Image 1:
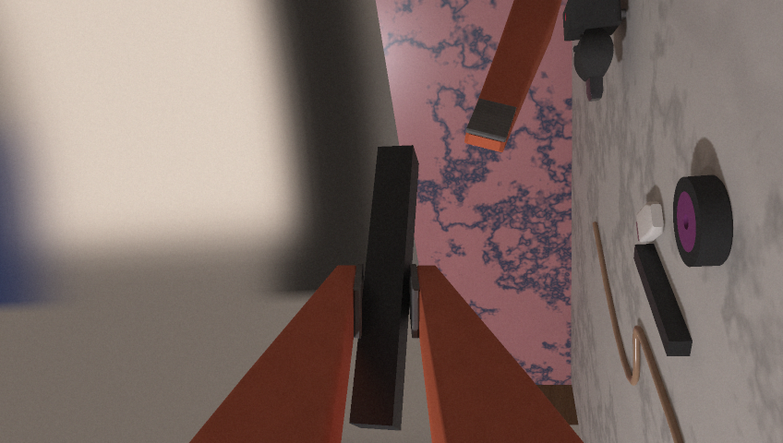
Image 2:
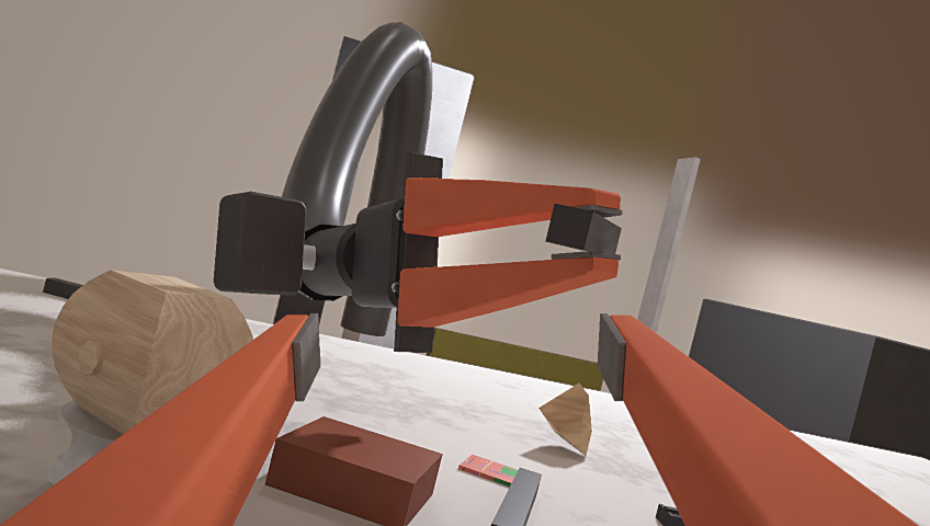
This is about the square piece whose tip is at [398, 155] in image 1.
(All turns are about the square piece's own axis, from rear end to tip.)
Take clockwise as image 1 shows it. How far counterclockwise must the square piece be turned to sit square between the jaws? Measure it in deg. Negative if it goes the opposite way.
-12
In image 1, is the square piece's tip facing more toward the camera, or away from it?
away
